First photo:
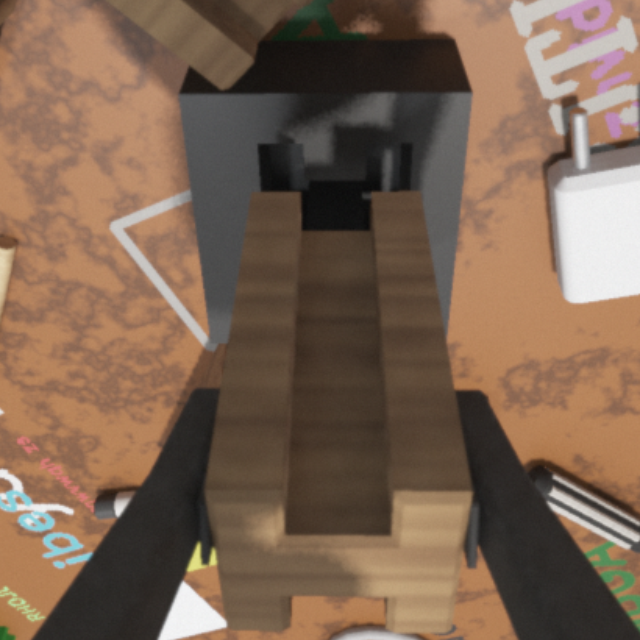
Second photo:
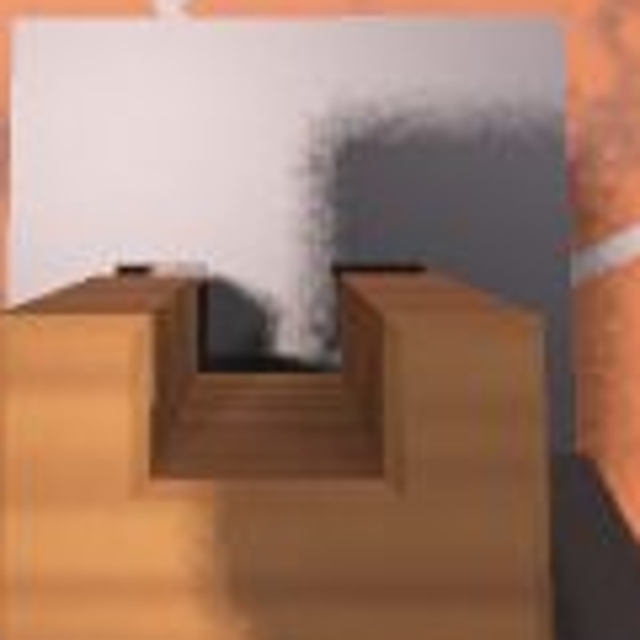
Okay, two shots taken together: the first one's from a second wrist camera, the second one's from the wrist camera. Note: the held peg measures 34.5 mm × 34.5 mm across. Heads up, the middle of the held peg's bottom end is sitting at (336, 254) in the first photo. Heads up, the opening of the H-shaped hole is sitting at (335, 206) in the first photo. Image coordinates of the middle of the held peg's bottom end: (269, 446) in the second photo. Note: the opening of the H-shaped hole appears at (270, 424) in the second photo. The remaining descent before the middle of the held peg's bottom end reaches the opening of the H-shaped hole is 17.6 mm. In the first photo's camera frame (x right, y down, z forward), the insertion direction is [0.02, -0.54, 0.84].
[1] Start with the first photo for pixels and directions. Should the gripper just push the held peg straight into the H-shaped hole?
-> Yes. It's lined up and straight, so push it straight in.
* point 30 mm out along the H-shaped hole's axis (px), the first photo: (335, 293)
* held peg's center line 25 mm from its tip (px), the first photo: (336, 338)
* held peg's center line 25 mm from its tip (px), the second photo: (268, 487)
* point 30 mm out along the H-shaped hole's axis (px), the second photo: (270, 464)
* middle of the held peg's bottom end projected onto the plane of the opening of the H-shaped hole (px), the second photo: (269, 424)
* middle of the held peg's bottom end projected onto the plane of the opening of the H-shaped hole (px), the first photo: (335, 206)
